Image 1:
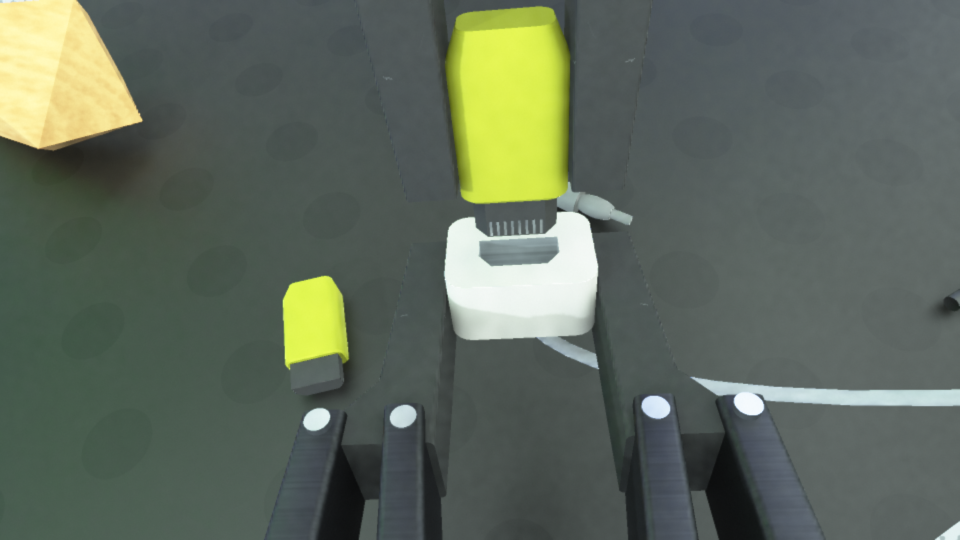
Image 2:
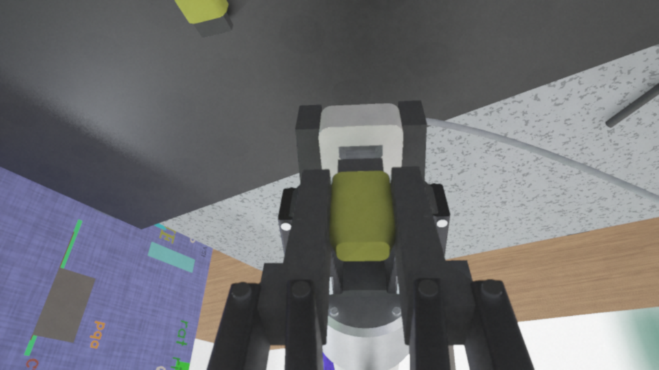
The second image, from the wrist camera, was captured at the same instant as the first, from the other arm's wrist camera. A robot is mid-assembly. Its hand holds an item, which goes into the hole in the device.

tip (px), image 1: (516, 224)
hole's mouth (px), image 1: (518, 251)
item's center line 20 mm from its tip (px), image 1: (511, 139)
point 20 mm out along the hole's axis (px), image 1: (514, 173)
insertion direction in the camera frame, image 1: [0.08, 0.74, 0.67]
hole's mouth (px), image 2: (360, 154)
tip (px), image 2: (360, 166)
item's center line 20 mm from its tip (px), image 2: (361, 202)
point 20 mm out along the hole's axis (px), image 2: (361, 187)
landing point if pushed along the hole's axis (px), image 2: (360, 154)
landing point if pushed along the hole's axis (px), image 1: (517, 251)
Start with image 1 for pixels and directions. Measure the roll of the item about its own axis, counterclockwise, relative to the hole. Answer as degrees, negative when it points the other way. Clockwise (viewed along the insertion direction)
0
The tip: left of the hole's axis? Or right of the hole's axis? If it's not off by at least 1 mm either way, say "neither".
neither
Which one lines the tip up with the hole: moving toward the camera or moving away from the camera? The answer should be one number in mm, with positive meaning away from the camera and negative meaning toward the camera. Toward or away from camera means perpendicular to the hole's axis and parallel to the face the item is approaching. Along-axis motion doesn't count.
0.0
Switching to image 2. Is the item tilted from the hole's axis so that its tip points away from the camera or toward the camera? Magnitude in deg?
0 deg
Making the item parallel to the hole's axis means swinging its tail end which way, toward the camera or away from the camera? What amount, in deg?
0 deg
